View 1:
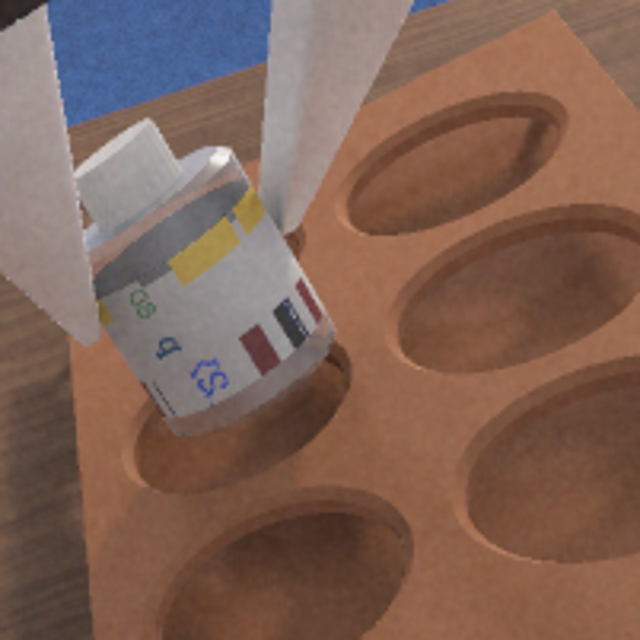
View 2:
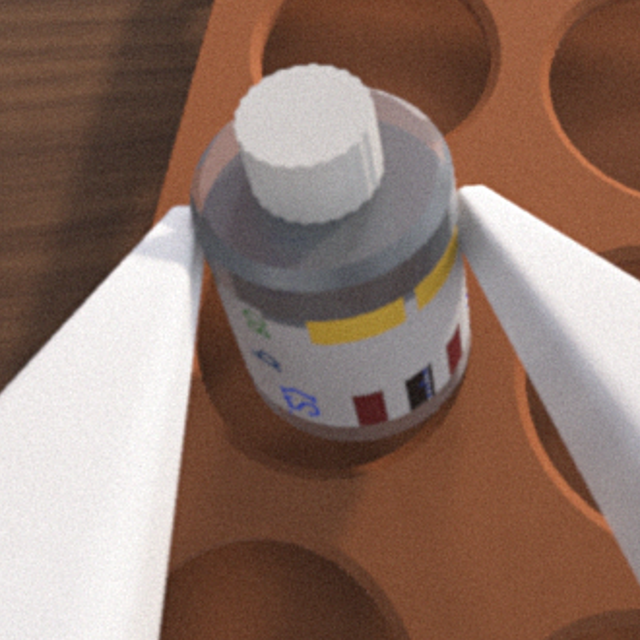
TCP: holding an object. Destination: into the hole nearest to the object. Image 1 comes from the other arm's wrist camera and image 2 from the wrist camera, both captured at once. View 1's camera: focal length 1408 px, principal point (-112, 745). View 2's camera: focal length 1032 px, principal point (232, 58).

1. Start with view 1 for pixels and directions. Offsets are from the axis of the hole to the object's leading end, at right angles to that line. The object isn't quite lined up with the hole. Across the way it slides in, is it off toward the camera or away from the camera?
toward
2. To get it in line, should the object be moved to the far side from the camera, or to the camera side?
To the far side from the camera, 3 mm.
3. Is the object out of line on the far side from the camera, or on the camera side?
On the camera side, 3 mm.
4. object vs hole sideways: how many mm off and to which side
6 mm, right
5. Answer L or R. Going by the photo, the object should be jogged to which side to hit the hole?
L
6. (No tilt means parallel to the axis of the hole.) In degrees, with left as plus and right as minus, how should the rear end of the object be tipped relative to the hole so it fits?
-7°
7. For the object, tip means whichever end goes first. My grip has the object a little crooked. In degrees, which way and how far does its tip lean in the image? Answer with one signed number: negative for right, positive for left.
-7°
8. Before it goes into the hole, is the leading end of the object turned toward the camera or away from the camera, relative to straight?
toward
